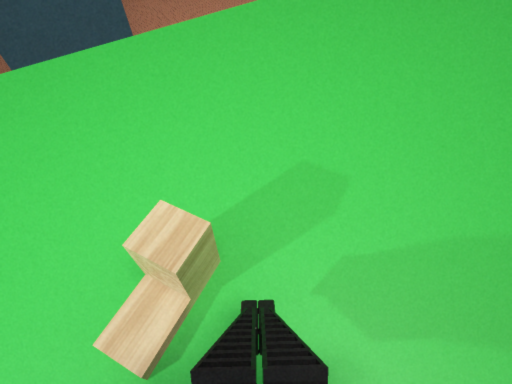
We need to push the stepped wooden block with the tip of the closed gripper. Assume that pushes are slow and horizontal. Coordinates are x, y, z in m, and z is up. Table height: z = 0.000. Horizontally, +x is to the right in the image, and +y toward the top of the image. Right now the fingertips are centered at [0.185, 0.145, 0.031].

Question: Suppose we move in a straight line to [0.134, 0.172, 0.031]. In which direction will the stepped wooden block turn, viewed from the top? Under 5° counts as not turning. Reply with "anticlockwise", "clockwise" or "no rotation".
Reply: no rotation
